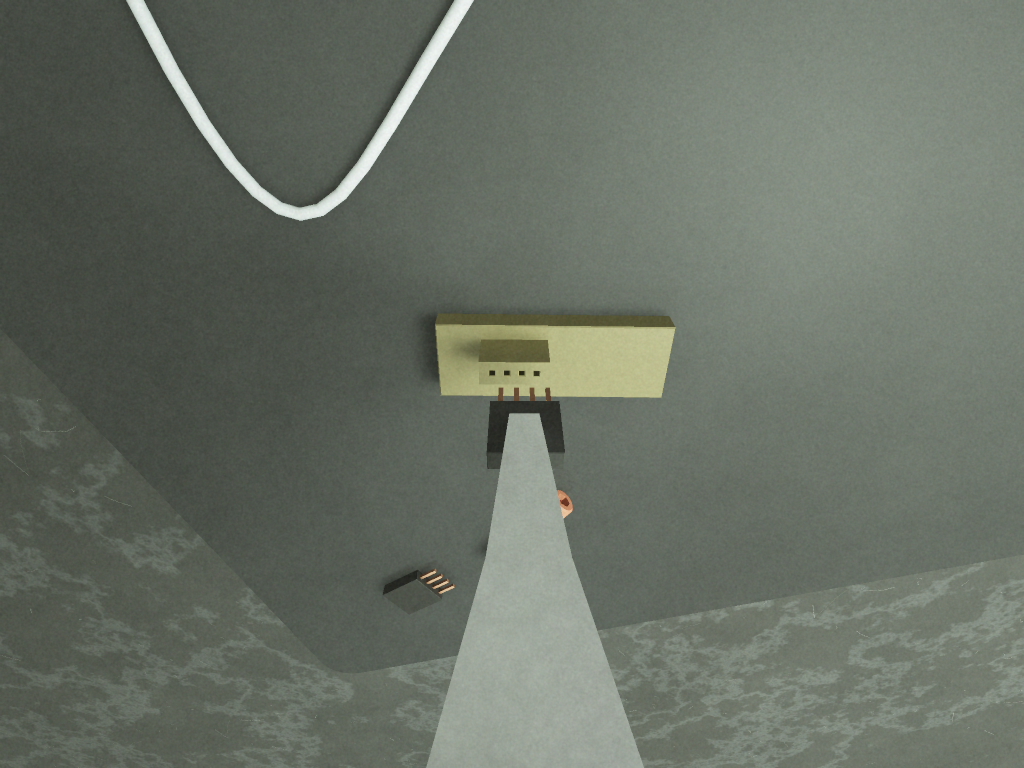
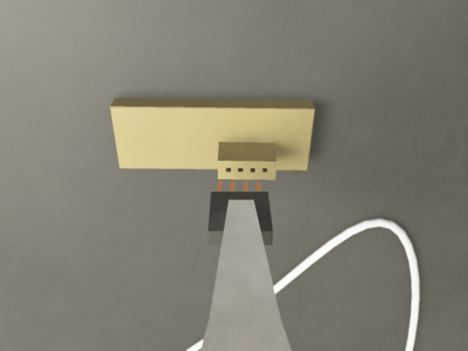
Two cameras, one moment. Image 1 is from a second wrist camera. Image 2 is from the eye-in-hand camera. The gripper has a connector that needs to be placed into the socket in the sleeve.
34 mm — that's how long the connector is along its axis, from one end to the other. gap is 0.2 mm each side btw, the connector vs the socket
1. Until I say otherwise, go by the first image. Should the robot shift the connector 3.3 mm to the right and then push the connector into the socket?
Not yet. That move goes the wrong way. Shift the connector 3.3 mm to the left. Then slide it straight in.
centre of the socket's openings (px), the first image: (514, 373)
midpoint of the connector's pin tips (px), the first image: (524, 389)
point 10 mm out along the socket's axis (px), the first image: (514, 389)
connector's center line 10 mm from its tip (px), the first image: (524, 408)
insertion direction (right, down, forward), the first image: [0.00, -0.55, 0.83]
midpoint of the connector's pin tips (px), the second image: (239, 183)
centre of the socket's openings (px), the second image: (246, 170)
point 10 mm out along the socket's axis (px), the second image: (247, 184)
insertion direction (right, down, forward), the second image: [0.00, -0.55, 0.83]
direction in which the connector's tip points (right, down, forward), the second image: [0.00, -0.53, 0.85]
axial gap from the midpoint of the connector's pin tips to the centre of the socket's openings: 9.6 mm
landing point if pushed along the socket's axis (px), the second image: (238, 170)
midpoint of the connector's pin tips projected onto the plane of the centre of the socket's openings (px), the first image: (523, 373)
